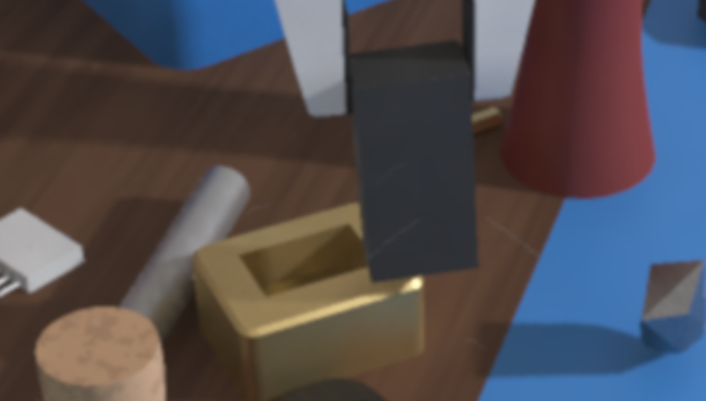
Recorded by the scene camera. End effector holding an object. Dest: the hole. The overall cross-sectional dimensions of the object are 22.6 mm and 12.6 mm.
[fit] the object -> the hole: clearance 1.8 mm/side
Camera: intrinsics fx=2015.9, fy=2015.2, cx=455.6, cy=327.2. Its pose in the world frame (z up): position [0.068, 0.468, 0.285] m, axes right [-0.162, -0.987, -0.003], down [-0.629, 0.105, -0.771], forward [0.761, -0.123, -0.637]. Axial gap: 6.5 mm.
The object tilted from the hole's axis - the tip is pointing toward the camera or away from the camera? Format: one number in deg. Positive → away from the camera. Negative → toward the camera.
+1

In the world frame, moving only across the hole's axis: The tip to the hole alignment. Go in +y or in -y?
+y

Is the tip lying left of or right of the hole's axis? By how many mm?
Right, 23.7 mm

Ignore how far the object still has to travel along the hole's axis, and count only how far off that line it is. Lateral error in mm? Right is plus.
23.7 mm

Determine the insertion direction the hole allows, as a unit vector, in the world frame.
[0.00, 0.00, -1.00]

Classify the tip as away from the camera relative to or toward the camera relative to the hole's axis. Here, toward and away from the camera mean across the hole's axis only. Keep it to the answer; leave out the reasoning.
Toward

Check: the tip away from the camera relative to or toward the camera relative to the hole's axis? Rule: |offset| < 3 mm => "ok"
Toward

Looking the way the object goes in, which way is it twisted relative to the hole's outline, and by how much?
Clockwise, 16°

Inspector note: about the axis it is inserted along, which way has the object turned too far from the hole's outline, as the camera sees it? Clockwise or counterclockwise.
clockwise

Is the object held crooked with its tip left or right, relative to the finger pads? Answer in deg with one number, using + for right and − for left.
+2

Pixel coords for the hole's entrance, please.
[308, 259]

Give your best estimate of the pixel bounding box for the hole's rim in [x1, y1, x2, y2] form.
[238, 223, 379, 297]

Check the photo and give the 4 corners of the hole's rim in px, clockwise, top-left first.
[238, 255], [349, 223], [379, 263], [266, 297]

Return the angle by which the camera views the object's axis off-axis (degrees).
51°

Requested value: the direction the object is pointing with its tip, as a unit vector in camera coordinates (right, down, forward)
[0.04, 0.76, 0.65]

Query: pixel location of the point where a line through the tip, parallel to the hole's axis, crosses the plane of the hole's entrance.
[420, 281]
